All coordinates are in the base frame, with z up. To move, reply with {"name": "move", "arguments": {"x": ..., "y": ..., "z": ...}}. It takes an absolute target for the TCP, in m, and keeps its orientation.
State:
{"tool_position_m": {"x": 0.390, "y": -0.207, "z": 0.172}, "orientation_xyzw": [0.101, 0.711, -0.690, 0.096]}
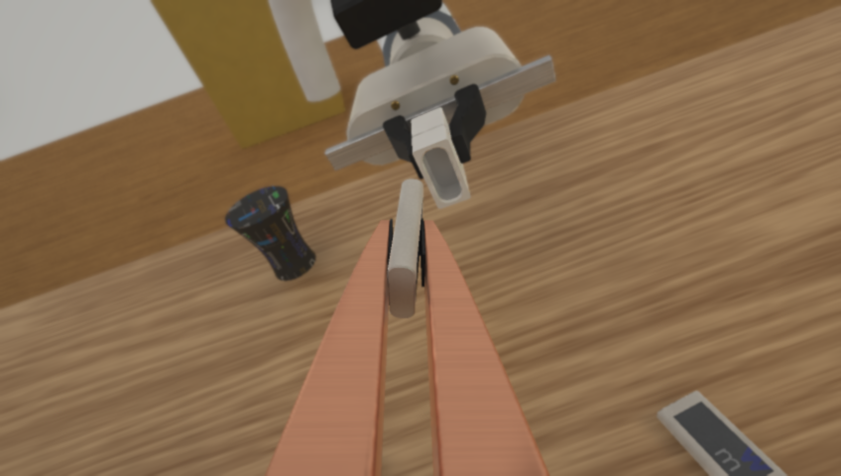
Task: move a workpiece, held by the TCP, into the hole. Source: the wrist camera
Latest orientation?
[0.101, 0.711, -0.690, 0.096]
